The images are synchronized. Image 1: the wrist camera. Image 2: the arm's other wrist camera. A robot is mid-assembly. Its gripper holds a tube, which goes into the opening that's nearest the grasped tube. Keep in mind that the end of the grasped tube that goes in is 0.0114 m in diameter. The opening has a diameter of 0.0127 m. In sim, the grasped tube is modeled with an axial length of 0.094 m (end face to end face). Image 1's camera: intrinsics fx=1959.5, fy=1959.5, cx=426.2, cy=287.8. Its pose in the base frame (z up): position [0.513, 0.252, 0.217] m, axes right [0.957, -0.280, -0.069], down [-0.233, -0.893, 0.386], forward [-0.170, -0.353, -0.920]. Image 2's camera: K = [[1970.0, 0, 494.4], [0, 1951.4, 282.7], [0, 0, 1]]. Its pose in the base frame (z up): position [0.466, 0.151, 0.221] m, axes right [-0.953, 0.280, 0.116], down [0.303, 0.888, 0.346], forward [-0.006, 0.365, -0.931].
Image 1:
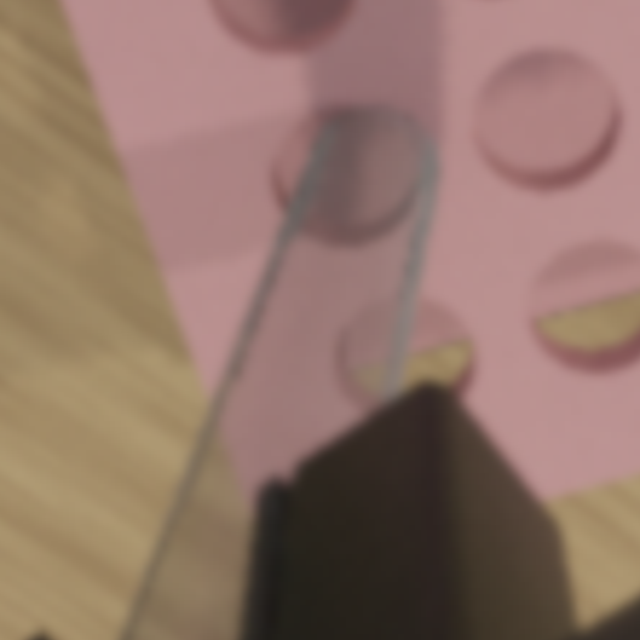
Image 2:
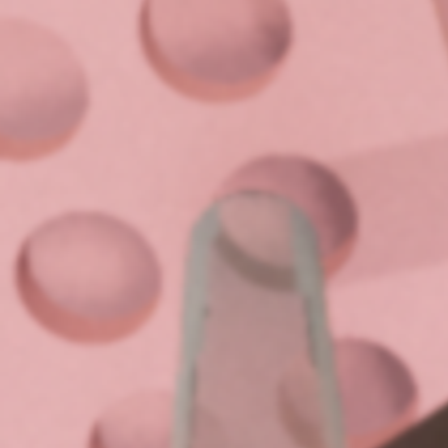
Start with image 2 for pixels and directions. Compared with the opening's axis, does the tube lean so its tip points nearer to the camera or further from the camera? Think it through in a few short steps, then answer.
If it were straight, the tube would be seen about 22° from end-on
It's seen about 18° from end-on
Its back end leans 22 - 18 = 4° nearer to the camera, so its tip points further from the camera
Answer: further

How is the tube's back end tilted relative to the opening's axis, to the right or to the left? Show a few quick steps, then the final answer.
Tip at [253, 251]
30 mm back along its center line: [257, 383]
If it were straight, that would be at [216, 401]
The difference has a component of 35.8 px to the right
At about 14.28 px/mm, that's 35.8 / 14.28 = 2.5 mm
Its back end leans asin(2.5 / 30) = 5° that way, so its tip points to the left
Answer: right

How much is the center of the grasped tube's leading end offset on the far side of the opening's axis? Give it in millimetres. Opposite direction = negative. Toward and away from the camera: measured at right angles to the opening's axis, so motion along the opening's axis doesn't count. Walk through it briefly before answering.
Image 2: tip at [253, 251], opening at [284, 223]
Image 1: tip at [375, 166], opening at [345, 178]
Let g be the gap along the axis, d the offset away from image 2's camera, and s the offset to the right in image 2
s ≈ -2.1 mm
In image 2 it looks 2.9 mm out along the axis: 0.35 g + 0.94 d + 0.02 s = 2.9
In image 1 it looks -1.2 mm out along the axis: 0.31 g - 0.94 d - 0.17 s = -1.2
Solving: g = 2.1 mm, d = 2.3 mm
Answer: 2.3
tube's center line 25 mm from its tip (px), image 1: [340, 285]
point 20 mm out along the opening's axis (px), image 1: [340, 260]
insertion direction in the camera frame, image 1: [-0.02, -0.36, 0.93]
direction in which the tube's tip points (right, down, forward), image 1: [0.08, -0.40, 0.91]
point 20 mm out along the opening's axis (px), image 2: [265, 313]
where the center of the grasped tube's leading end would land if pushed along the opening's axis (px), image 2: [255, 242]
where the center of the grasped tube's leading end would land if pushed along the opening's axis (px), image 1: [376, 158]

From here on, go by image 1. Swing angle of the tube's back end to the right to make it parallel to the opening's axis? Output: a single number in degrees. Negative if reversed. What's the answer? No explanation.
5

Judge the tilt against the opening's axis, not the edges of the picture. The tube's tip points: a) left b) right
b
